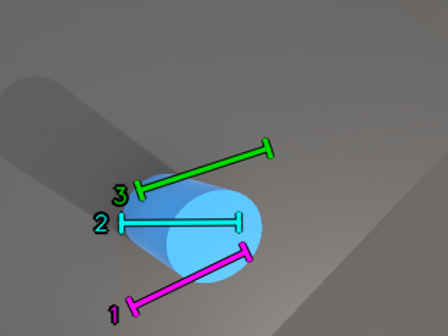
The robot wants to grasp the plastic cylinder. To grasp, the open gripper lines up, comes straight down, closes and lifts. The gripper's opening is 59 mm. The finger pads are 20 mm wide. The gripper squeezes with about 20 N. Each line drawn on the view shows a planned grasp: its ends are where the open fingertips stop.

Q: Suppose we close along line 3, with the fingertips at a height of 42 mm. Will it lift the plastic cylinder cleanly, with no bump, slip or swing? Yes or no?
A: No
